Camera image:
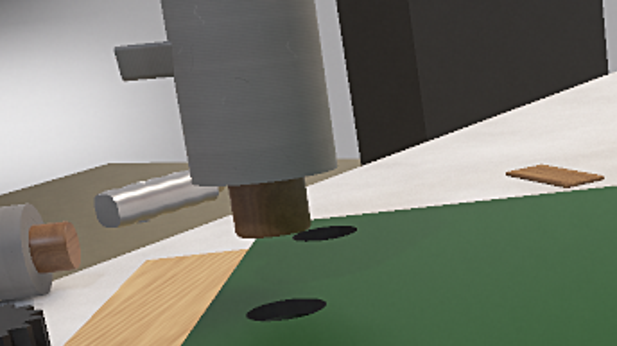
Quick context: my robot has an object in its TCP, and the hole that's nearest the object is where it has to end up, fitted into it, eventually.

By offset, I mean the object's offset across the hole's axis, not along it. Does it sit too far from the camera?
Yes.
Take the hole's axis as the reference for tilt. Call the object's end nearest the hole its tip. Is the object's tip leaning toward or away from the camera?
It's leaning toward the camera.
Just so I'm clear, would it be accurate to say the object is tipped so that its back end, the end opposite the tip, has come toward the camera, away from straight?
No
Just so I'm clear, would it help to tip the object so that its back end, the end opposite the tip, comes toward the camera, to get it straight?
Yes
